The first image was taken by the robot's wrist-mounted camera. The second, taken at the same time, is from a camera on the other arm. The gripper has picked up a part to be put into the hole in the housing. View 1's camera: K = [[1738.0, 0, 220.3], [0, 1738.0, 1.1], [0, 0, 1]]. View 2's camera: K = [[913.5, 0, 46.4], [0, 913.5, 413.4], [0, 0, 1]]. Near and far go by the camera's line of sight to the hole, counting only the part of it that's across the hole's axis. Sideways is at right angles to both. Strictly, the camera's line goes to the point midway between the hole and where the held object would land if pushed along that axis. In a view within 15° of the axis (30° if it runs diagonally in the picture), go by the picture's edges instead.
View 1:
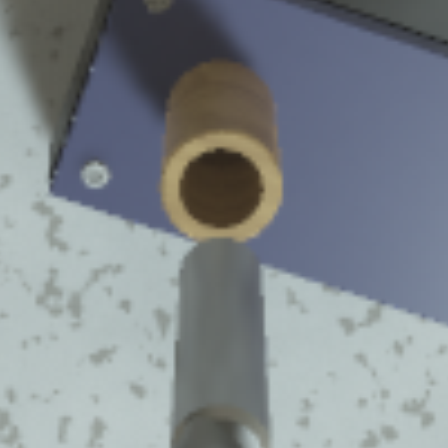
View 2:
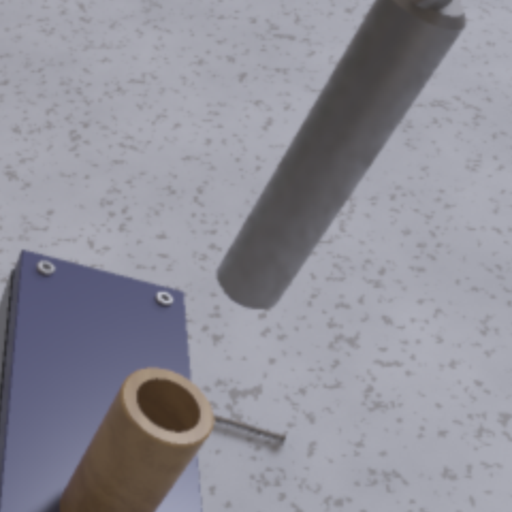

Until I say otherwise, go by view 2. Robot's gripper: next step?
It's lined up and straight, so slide it straight in.
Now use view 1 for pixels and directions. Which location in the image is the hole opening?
[221, 188]
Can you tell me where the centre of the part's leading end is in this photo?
[220, 271]
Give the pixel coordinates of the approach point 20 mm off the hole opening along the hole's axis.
[221, 250]
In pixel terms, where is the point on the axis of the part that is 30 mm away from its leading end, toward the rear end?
[220, 398]
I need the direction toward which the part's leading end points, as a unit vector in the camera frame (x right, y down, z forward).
[0.00, -0.25, 0.97]
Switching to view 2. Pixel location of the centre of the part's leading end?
[244, 289]
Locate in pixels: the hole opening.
[168, 404]
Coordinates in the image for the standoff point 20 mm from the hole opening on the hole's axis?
[225, 313]
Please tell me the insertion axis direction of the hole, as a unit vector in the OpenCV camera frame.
[-0.29, 0.61, 0.74]
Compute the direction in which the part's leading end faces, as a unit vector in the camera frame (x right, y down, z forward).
[-0.29, 0.61, 0.74]
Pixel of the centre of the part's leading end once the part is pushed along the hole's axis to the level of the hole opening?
[172, 404]
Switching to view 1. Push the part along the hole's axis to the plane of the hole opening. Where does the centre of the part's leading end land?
[220, 193]
